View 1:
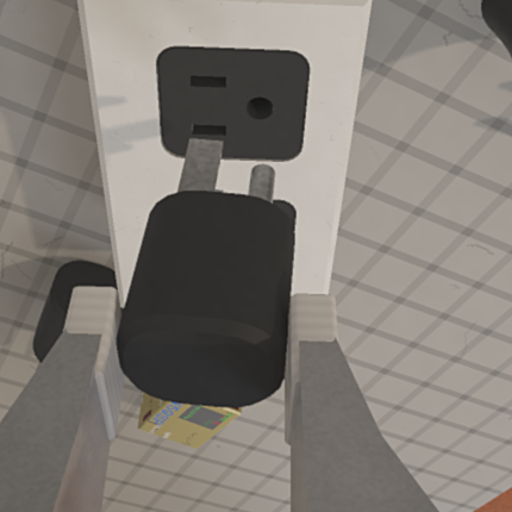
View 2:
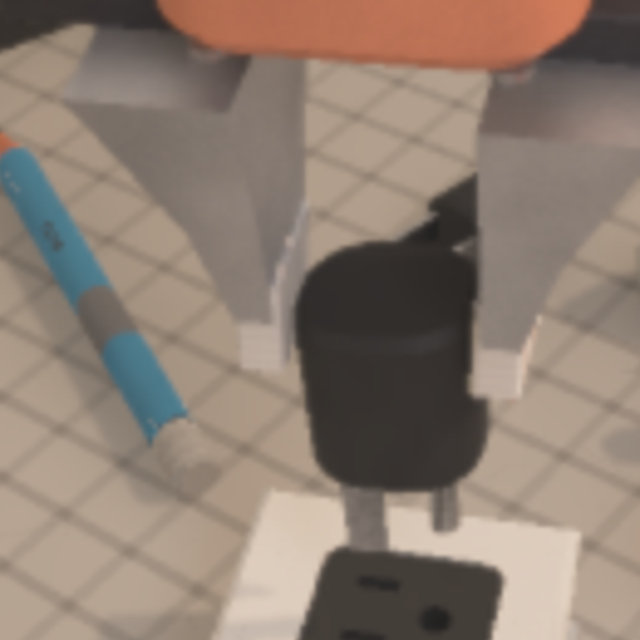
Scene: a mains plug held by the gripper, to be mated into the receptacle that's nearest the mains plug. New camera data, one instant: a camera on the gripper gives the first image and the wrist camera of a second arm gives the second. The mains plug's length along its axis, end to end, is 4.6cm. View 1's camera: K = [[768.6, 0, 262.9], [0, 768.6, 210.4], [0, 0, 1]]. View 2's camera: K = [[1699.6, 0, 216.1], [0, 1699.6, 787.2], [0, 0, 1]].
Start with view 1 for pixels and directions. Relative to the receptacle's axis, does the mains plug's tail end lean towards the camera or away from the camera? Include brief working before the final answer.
If it were straight, the mains plug would be seen about 41° from end-on
It's seen about 43° from end-on
Its tail end leans 43 - 41 = 2° away from the camera, so its tip points towards the camera
Answer: away
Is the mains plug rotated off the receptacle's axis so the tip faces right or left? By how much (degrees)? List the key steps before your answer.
Tip at (233, 168)
30 mm back along its center line: (213, 288)
If it were straight, that would be at (226, 286)
The difference has a component of 13.2 px left
At about 6.01 px/mm, that's 13.2 / 6.01 = 2.2 mm
Its tail end leans asin(2.2 / 30) = 4° that way, so its tip points right
Answer: right, 4°
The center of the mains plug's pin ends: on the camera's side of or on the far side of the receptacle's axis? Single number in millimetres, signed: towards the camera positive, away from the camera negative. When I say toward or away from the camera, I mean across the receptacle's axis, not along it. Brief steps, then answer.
View 1: tip at (233, 168), receptacle at (232, 107)
View 2: tip at (409, 522), receptacle at (400, 614)
Let g be the gap along the axis, d the offset away from view 1's camera, and s the offset to the right in view 1
s ≈ 1.0 mm
In view 1 it looks 11.8 mm out along the axis: 0.59 g + 0.81 d = 11.8
In view 2 it looks 14.7 mm out along the axis: 0.67 g - 0.72 d - 0.17 s = 14.7
Solving: g = 21.2 mm, d = -0.9 mm
Answer: 0.9
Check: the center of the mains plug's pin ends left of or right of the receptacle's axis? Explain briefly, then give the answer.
Tip at (233, 168), receptacle at (232, 107)
Gap along the axis ≈ 21.2 mm
Pushed straight in, it lands at (237, 104)
Its miss has a component of 4.6 px right
Scale that way ≈ 4.66 px/mm
Offset = 4.6 / 4.66 = 1.0 mm
Answer: right
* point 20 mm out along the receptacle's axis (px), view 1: (228, 167)
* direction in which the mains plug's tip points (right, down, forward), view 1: [0.09, -0.71, 0.70]
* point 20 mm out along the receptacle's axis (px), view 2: (401, 530)
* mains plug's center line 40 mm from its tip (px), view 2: (390, 323)
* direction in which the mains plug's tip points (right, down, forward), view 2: [0.16, 0.58, 0.80]
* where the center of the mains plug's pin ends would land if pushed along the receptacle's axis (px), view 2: (407, 611)
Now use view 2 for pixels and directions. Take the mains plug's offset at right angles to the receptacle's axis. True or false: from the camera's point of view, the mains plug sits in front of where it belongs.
False
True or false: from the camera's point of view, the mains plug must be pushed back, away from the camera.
False
